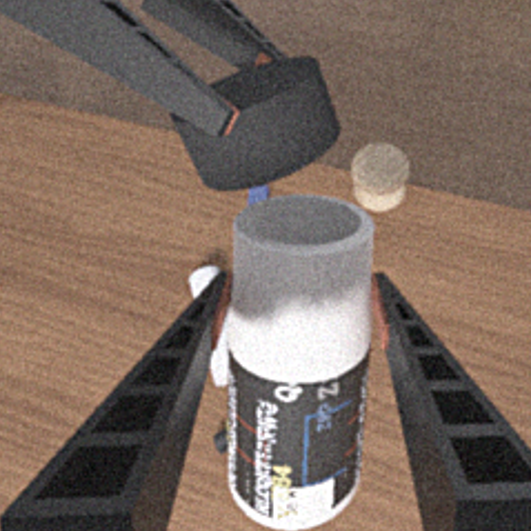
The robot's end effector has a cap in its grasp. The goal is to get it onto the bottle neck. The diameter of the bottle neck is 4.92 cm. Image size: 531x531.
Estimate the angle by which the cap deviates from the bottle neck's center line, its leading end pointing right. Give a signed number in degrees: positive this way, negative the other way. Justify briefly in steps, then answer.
Leading end at (271, 150)
20 mm back along its center line: (251, 100)
If it were straight, that would be at (272, 95)
The difference has a component of 20.8 px left
At about 2.89 px/mm, that's 20.8 / 2.89 = 7.2 mm
Its tail end leans asin(7.2 / 20) = 21° that way, so its leading end points right
So: 21
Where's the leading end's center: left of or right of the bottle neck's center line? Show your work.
Leading end at (271, 150), bottle neck at (304, 219)
Gap along the axis ≈ 21.4 mm
Pushed straight on, it lands at (270, 205)
Its miss has a component of 34.9 px left
Scale that way ≈ 2.77 px/mm
Offset = 34.9 / 2.77 = 12.6 mm
So: left
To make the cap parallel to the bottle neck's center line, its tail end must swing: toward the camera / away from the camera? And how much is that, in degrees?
away, 8 deg
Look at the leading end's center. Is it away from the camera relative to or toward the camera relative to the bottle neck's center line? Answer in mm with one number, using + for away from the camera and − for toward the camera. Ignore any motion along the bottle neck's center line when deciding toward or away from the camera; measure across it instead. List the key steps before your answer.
Leading end at (271, 150), bottle neck at (304, 219)
Gap along the axis ≈ 21.4 mm
Pushed straight on, it lands at (270, 205)
Its miss has a component of 13.7 px away from the camera
Scale that way ≈ 1.1 px/mm
Offset = 13.7 / 1.1 = 12.5 mm
So: 12.5
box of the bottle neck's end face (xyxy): [236, 194, 371, 250]
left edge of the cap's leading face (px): (202, 172)
